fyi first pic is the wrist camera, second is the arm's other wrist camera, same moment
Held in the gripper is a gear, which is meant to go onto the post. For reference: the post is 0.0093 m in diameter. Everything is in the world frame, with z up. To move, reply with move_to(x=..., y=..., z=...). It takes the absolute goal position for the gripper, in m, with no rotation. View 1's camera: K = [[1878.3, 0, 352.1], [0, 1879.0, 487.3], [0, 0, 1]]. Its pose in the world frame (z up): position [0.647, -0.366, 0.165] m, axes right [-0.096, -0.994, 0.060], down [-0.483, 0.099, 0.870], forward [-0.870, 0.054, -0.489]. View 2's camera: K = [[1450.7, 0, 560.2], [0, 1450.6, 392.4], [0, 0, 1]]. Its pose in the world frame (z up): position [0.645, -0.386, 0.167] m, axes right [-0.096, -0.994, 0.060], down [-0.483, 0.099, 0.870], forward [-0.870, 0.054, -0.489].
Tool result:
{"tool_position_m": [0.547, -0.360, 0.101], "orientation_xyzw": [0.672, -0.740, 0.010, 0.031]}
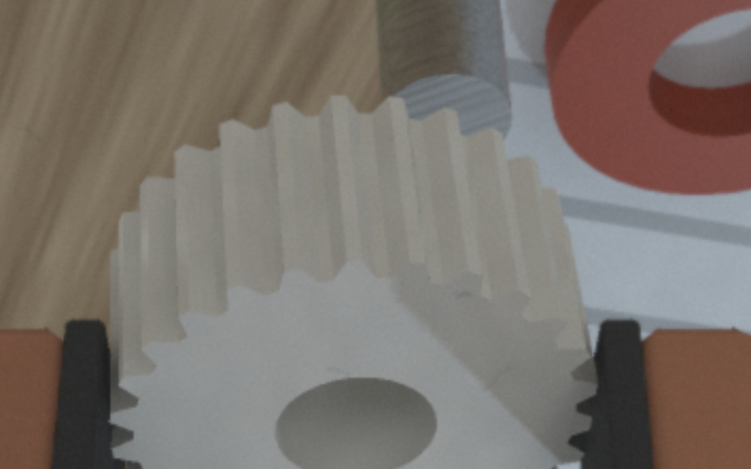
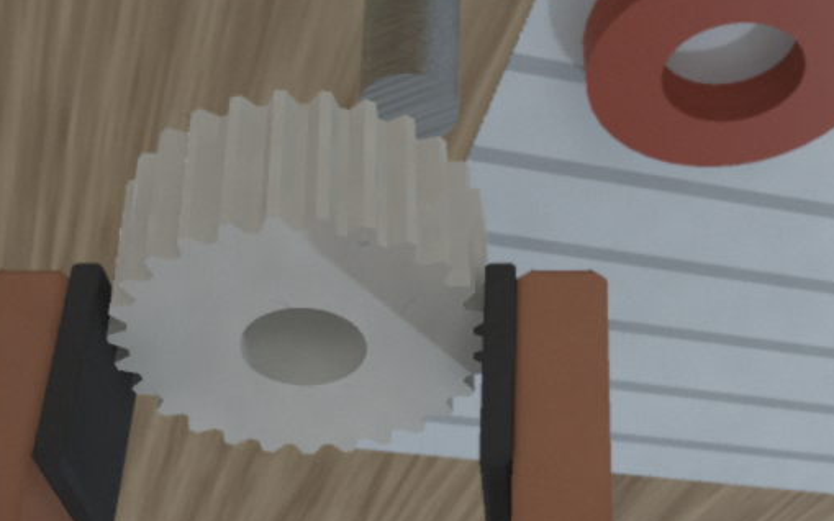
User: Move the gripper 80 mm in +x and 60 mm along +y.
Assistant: move_to(x=0.627, y=-0.300, z=0.101)
